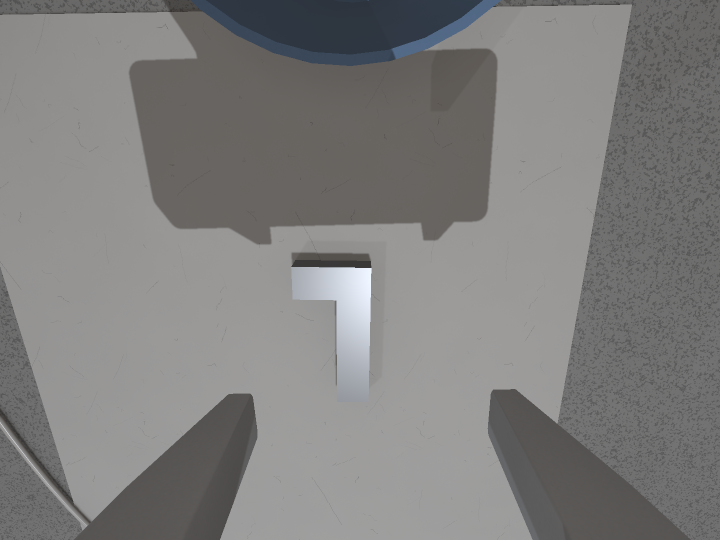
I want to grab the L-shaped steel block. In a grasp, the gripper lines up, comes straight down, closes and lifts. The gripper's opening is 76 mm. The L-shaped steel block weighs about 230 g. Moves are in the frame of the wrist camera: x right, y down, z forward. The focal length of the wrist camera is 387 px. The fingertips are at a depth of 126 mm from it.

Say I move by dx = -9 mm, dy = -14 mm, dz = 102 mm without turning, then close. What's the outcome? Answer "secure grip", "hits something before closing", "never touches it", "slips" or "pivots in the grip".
secure grip

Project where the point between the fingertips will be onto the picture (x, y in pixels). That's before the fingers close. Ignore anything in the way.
[351, 325]

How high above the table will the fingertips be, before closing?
10 mm

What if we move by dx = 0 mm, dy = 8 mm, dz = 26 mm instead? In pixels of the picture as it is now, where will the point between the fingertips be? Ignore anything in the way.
[369, 407]

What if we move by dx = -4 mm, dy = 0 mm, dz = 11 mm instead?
[360, 401]

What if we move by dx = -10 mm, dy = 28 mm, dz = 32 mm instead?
[343, 452]

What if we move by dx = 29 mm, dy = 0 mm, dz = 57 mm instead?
[428, 368]

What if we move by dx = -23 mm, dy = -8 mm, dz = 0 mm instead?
[300, 387]

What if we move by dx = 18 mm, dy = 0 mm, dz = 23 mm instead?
[416, 390]

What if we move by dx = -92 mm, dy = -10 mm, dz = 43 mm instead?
[156, 352]
